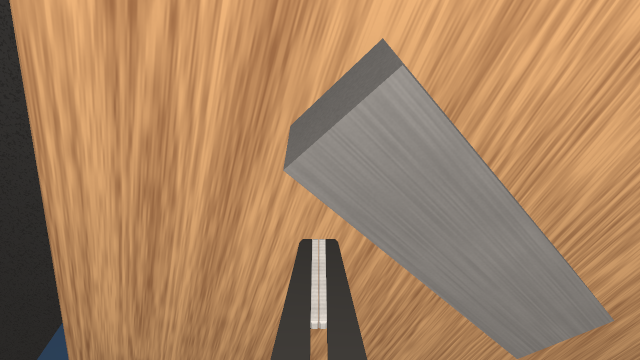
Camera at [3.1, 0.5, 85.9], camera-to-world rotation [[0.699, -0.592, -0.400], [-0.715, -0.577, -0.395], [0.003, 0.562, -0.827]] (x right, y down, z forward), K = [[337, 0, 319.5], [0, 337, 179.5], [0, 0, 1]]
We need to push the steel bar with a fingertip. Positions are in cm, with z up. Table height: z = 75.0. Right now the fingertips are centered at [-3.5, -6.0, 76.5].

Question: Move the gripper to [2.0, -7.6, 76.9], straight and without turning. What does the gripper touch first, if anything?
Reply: The steel bar

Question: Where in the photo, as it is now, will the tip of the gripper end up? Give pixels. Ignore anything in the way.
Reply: [470, 186]

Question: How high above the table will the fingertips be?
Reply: 1.9 cm
